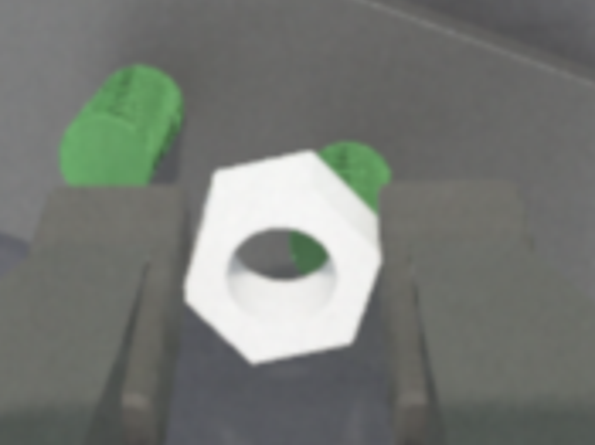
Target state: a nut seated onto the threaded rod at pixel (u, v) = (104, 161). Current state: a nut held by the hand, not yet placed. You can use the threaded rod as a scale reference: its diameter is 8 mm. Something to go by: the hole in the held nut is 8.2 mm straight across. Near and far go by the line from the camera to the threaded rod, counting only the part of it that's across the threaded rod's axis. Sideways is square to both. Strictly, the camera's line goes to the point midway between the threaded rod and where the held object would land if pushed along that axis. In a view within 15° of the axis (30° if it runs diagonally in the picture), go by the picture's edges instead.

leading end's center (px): [283, 235]
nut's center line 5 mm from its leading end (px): [281, 265]
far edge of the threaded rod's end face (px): [86, 199]
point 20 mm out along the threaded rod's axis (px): [30, 267]
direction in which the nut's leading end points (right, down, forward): [0.02, -0.34, 0.94]
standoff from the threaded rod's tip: 5 mm
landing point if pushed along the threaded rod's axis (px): [290, 212]

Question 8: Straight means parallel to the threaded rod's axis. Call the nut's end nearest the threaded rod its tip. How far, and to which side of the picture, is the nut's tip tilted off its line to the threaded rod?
6° to the left

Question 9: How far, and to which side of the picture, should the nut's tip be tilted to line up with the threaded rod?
6° to the right

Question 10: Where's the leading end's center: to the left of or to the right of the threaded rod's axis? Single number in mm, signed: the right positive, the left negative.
15

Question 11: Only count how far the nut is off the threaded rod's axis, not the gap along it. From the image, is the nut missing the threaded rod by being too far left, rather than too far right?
No
